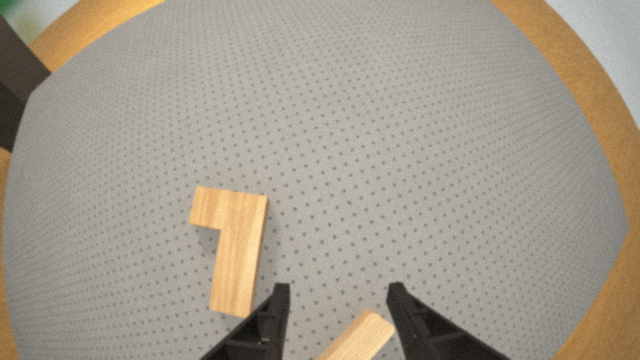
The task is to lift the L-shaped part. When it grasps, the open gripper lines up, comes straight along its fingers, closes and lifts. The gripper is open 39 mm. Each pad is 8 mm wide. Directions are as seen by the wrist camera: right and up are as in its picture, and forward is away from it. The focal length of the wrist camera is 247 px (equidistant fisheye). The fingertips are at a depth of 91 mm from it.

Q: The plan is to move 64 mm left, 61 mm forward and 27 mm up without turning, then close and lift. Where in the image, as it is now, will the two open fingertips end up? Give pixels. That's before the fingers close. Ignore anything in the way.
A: [206, 207] and [261, 210]

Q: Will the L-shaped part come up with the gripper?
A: No
